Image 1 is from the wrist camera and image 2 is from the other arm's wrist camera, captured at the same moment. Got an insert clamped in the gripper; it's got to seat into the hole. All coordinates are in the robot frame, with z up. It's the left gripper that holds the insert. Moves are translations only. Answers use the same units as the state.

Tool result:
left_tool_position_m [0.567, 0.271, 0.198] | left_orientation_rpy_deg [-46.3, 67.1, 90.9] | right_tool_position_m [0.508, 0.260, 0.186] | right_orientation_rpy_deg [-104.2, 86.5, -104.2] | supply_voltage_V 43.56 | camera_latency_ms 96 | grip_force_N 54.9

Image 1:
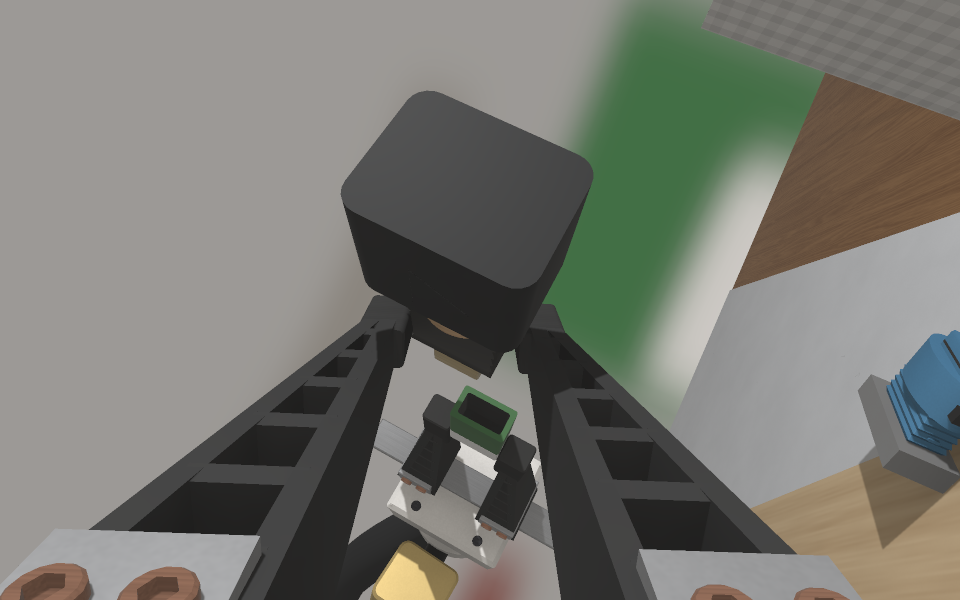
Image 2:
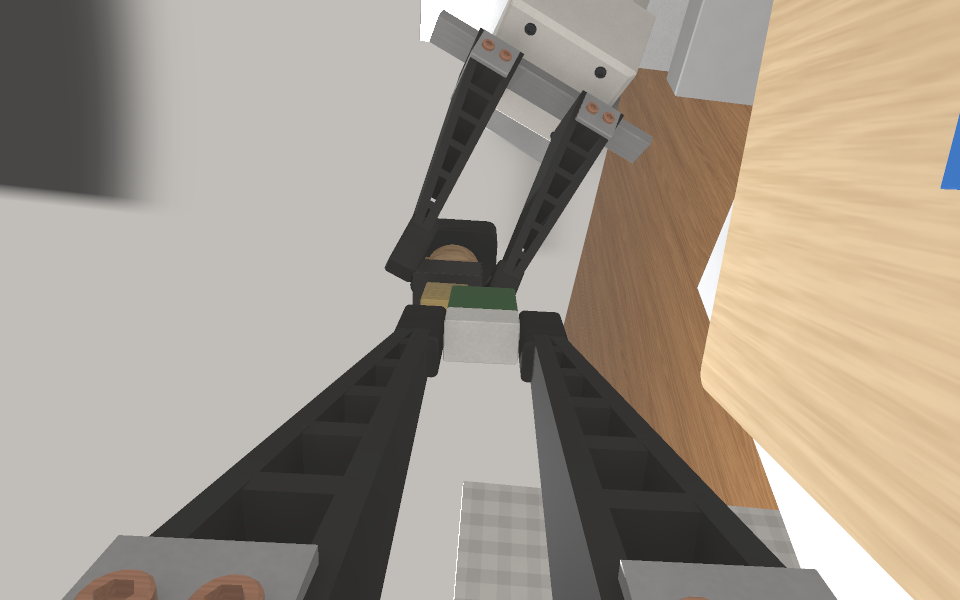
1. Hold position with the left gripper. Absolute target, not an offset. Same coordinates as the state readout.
[0.567, 0.271, 0.198]

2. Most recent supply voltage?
43.56 V
